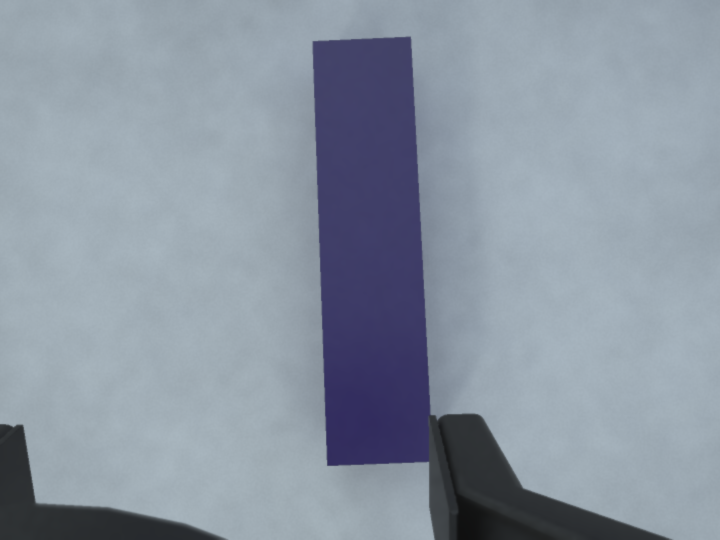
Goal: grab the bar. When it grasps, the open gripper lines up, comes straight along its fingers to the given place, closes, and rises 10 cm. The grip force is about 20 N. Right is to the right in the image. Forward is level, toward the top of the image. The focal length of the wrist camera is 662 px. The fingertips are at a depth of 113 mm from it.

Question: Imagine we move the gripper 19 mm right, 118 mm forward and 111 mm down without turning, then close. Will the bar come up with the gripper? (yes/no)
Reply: yes

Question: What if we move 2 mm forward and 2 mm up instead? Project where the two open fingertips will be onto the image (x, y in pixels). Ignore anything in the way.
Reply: [27, 457] and [429, 448]

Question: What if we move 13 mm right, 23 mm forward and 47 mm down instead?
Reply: [186, 339] and [464, 332]
